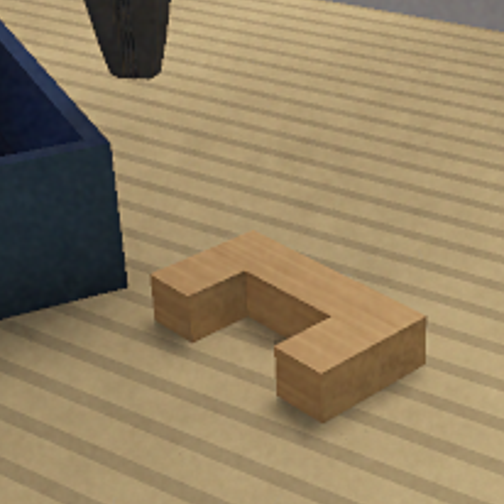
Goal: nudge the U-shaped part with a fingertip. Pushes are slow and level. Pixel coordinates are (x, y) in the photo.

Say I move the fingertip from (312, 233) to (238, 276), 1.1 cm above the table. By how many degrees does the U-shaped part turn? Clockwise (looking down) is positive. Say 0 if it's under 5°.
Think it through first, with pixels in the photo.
In the photo, it goes mostly left.
The center of mass is at (293, 313).
The push's line passes above the center of mass.
Pushing left, above the center of mass, turns it counterclockwise.
Answer: -21
